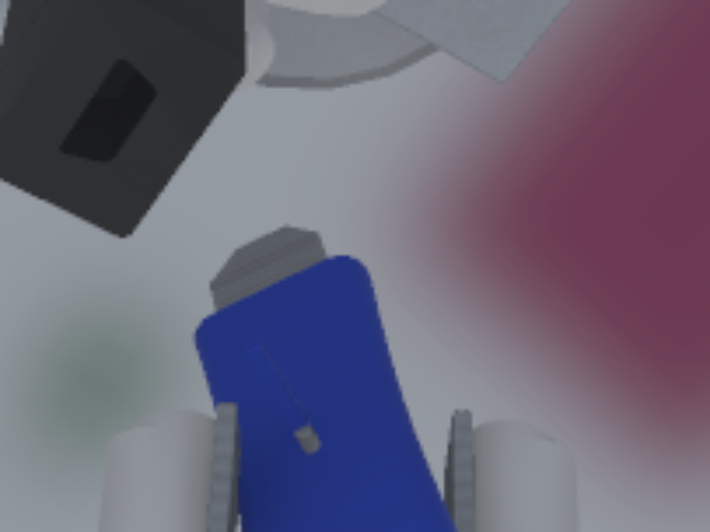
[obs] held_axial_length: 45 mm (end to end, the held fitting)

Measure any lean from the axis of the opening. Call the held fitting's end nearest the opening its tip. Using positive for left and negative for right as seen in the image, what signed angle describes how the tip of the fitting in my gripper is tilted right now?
6°
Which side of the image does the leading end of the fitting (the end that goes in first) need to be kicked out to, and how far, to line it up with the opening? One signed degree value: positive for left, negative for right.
-6°
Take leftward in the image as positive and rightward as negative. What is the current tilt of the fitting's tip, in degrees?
6°
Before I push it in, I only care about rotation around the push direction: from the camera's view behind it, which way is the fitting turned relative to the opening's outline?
Clockwise
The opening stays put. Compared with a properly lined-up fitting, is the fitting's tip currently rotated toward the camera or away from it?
The tip is rotated 5° away from the camera.
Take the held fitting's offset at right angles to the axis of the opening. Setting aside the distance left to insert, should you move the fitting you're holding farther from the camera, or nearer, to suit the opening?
Nearer
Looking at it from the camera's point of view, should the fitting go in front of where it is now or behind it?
front
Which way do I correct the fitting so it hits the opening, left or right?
left
